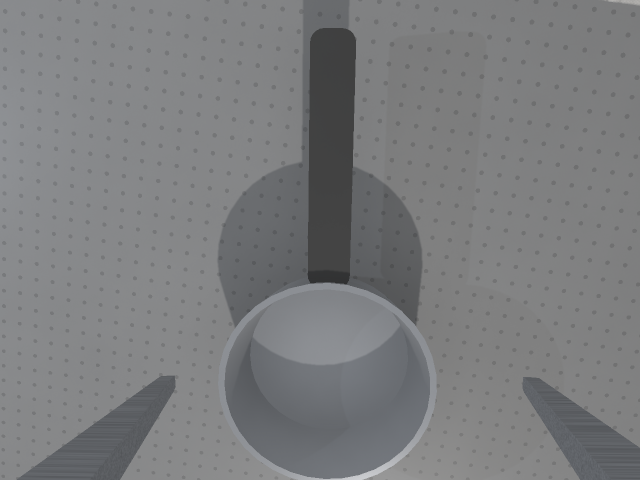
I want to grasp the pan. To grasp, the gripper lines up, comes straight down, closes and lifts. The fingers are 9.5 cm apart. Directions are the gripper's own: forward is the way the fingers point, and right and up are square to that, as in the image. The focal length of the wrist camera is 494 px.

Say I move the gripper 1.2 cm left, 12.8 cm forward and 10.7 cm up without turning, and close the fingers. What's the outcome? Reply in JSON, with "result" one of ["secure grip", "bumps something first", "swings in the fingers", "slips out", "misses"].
{"result": "swings in the fingers"}

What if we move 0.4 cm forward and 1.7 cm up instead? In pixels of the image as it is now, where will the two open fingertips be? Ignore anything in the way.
(175, 317) and (521, 316)

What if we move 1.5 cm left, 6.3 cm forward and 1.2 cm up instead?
(186, 277) and (427, 275)
